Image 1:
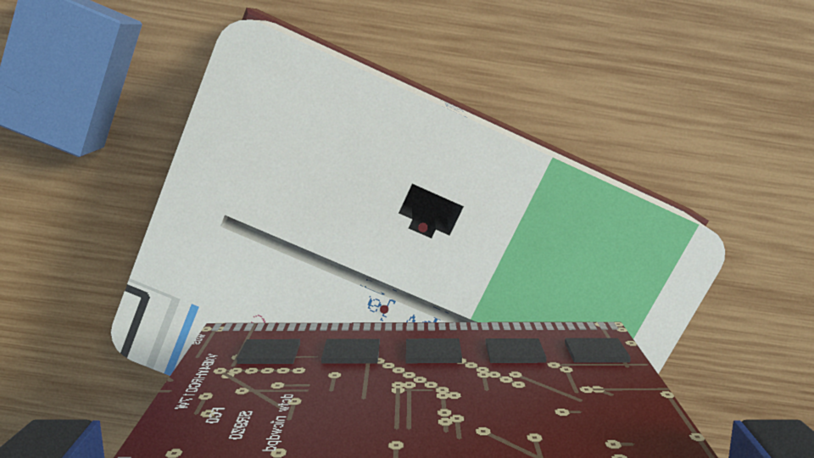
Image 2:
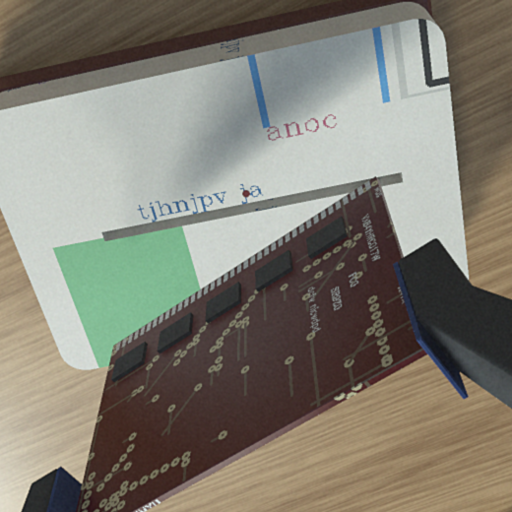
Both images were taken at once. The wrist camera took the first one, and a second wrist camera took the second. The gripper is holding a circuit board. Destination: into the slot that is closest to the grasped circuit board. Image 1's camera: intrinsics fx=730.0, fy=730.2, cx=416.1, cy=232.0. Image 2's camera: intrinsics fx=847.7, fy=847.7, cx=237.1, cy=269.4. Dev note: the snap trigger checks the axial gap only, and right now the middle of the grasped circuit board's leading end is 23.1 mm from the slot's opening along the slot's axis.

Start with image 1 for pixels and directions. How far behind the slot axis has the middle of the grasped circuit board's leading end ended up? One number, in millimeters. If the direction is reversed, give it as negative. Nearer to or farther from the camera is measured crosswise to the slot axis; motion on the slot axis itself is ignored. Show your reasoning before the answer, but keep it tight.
Image 1: leading end at (414, 325), slot at (392, 292)
Image 2: leading end at (238, 267), slot at (249, 207)
Let g be the gap along the axis, d the offset away from image 1's camera, and s the offset to the right in image 1
s ≈ 4.8 mm
In image 1 it looks 5.9 mm out along the axis: 0.35 g + 0.94 d - 0.04 s = 5.9
In image 2 it looks 14.3 mm out along the axis: 0.45 g - 0.75 d + 0.49 s = 14.3
Solving: g = 23.0 mm, d = -2.1 mm
So: -2.1
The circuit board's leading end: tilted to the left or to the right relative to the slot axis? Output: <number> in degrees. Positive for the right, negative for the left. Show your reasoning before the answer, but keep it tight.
Leading end at (414, 325)
30 mm back along its center line: (415, 404)
If it were straight, that would be at (414, 403)
The difference has a component of 0.9 px to the right
At about 6.65 px/mm, that's 0.9 / 6.65 = 0.1 mm
Its rear end leans asin(0.1 / 30) = 0° that way
So: 0
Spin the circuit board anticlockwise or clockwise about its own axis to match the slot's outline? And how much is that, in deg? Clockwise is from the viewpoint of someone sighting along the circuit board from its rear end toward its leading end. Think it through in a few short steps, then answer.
Across its leading end, its midline runs from (216, 326) to (611, 325)
Matched to the slot, that would run from (228, 248) to (588, 398)
So it's rolled about 24° anticlockwise
So: 24° clockwise
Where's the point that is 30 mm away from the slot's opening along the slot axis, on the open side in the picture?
(387, 350)
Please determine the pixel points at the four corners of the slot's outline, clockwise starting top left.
(227, 215), (553, 354), (547, 364), (222, 227)
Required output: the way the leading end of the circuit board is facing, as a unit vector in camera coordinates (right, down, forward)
[-0.01, -0.27, 0.96]
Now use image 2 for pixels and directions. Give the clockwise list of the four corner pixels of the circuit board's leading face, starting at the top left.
(118, 341), (369, 179), (373, 184), (122, 345)
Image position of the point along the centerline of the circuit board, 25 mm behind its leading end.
(237, 327)
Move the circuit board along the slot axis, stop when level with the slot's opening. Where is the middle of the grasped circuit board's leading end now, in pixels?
(238, 222)
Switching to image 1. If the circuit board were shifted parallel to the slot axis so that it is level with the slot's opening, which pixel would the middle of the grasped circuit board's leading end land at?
(414, 284)
